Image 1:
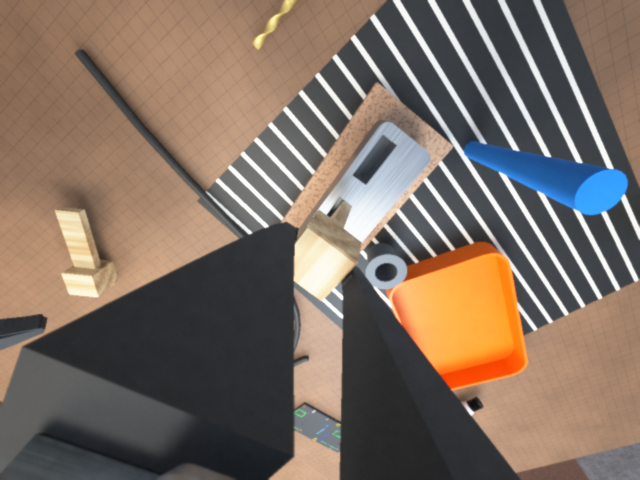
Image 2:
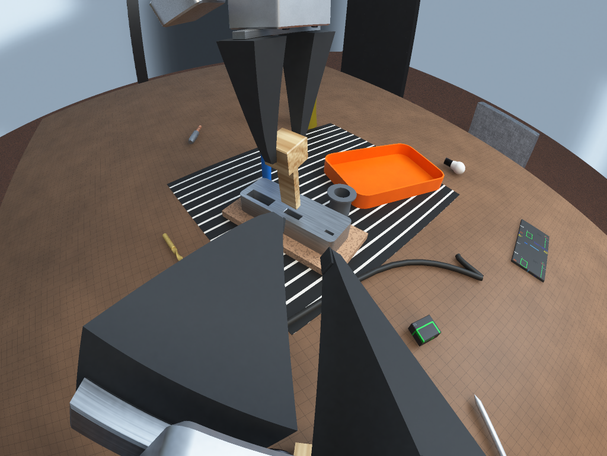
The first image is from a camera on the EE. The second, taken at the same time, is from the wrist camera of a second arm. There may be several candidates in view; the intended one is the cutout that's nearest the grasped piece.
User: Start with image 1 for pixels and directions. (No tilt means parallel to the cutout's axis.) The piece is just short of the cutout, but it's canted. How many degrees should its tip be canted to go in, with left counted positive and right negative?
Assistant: +10°
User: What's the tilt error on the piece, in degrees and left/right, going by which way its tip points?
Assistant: 10° right
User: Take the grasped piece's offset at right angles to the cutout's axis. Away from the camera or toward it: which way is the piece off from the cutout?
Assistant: toward
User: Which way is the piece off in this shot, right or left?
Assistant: It's off to the right.
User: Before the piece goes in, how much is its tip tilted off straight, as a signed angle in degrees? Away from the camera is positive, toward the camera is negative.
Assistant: +6°
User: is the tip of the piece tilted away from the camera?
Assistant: yes
